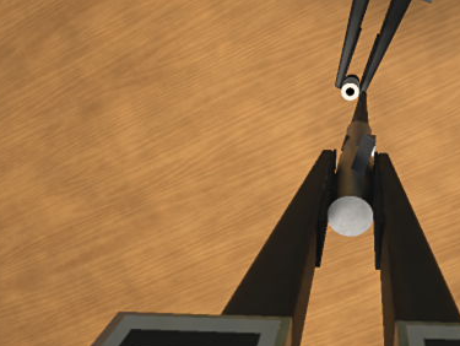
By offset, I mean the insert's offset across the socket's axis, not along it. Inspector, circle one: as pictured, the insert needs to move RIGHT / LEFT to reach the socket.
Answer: Left

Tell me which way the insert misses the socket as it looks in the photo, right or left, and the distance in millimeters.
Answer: Right, 5.8 millimeters

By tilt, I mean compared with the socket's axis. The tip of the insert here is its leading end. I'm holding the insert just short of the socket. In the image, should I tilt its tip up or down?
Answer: Down

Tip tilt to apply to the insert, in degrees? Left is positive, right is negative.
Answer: +2°

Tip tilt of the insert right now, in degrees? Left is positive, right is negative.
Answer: -2°
